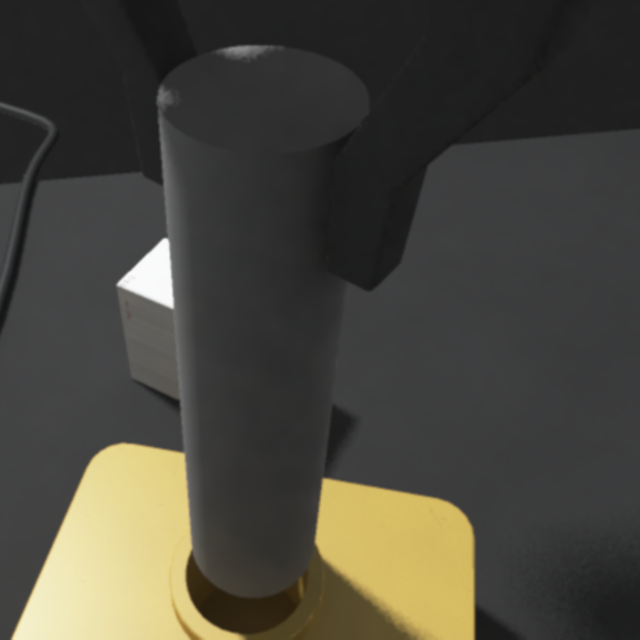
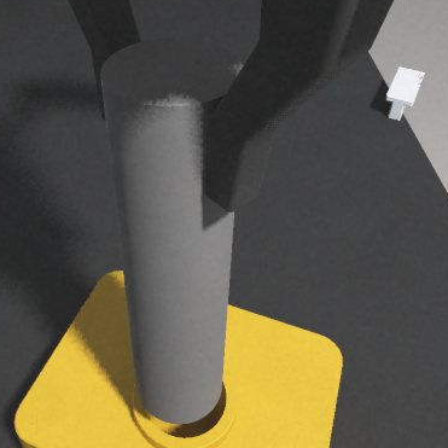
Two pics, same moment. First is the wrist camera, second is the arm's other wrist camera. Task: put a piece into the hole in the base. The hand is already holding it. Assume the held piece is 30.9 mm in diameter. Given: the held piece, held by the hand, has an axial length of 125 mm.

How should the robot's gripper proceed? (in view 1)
Move the piece 2 mm left and 2 mm to the near side. Then slide it straight in.
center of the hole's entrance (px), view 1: (246, 571)
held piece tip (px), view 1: (253, 535)
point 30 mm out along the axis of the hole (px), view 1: (244, 506)
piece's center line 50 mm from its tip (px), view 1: (256, 411)
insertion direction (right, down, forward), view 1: [0.00, 0.78, 0.62]
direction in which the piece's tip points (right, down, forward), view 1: [-0.02, 0.77, 0.64]
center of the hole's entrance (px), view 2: (184, 394)
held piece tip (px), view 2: (179, 381)
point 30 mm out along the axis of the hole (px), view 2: (185, 350)
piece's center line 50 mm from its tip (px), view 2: (177, 292)
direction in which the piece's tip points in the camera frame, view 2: [0.02, 0.79, 0.61]
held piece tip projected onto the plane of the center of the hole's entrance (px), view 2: (179, 399)
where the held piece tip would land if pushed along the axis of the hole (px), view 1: (253, 562)
